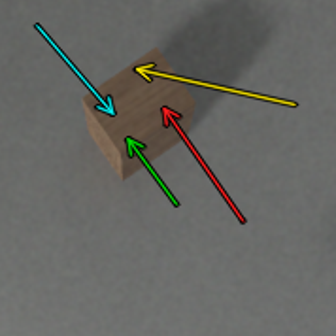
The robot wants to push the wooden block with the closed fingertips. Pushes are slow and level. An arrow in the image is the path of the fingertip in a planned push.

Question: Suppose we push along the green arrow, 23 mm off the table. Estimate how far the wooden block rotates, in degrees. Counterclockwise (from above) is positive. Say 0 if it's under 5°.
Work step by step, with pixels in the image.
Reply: The push goes from (176, 204) to (128, 139).
In the image, it goes mostly up.
The center of mass is at (138, 118). Projected to the push's height, it's at (138, 108).
The push's line passes left of the center of mass.
Pushing up, left of the center of mass, turns it clockwise.
Answer: -22
